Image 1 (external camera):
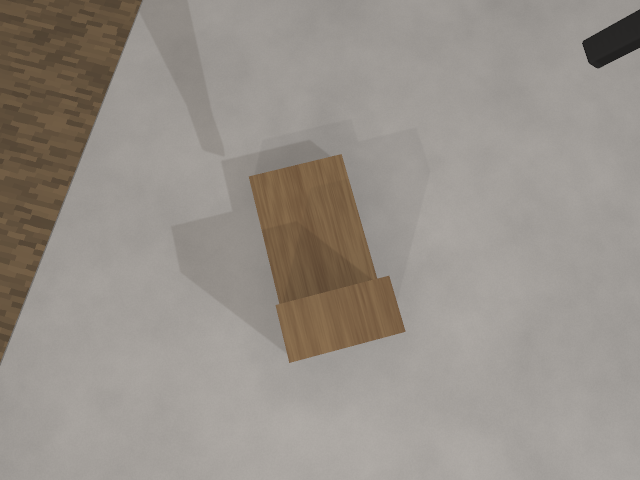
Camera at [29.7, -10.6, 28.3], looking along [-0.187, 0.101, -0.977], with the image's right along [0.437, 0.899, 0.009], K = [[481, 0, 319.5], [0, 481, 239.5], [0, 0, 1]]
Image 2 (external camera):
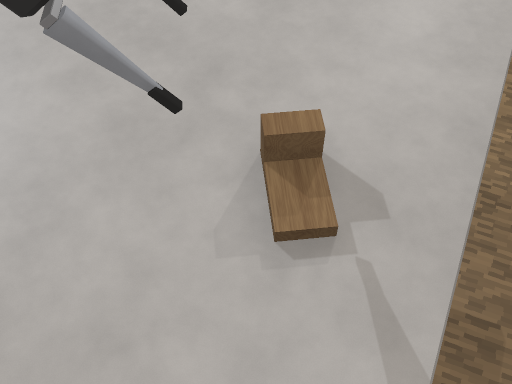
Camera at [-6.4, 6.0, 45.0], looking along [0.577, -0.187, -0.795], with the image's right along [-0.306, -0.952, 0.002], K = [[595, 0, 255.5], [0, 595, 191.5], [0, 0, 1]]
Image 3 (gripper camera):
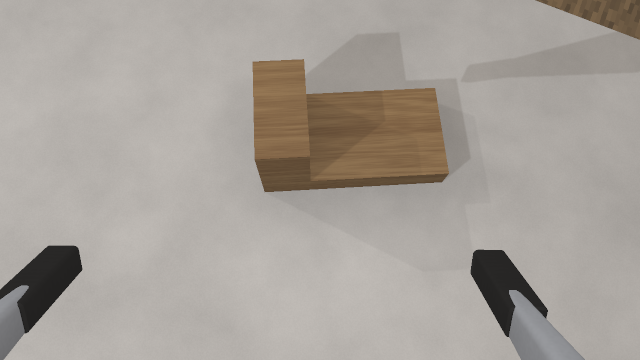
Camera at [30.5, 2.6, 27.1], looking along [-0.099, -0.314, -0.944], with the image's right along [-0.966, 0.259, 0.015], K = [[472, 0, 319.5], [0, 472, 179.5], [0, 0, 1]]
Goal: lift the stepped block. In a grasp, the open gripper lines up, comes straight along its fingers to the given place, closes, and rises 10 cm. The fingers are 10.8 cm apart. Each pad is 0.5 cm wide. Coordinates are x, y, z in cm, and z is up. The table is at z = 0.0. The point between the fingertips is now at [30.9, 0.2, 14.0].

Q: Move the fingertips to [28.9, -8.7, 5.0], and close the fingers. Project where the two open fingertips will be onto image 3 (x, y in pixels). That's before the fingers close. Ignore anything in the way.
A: [181, 113] and [389, 116]

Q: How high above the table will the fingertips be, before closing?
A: 5.0 cm

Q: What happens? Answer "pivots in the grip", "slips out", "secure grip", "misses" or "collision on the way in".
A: secure grip

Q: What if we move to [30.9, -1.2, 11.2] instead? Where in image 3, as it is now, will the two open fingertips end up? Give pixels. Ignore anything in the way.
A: [115, 233] and [431, 236]

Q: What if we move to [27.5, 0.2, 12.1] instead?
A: [215, 241] and [549, 245]
